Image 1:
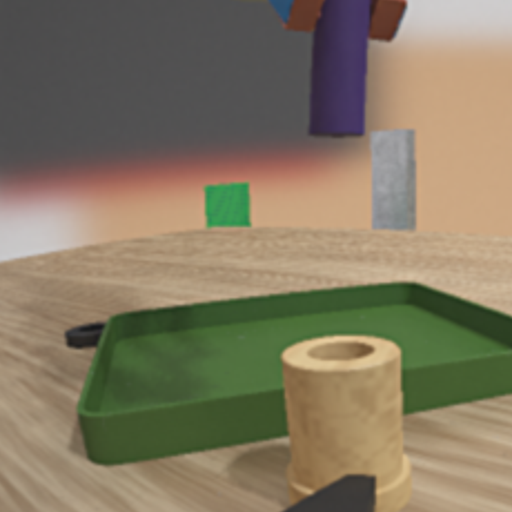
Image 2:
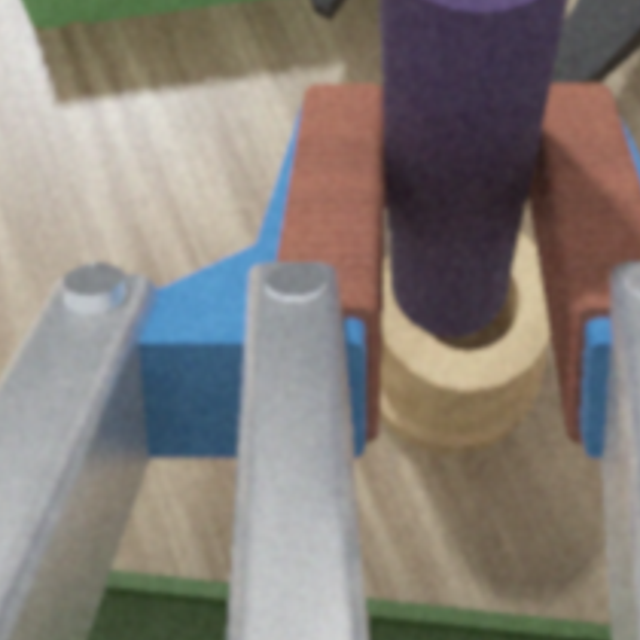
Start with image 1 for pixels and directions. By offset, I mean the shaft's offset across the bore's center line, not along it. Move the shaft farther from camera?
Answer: No
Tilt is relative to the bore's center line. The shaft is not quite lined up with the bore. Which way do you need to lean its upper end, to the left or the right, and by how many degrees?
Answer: To the left, 2°
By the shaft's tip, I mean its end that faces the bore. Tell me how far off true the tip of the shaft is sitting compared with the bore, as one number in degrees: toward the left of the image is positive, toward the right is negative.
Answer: 2°
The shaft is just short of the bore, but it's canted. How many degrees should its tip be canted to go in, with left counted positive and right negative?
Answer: -2°
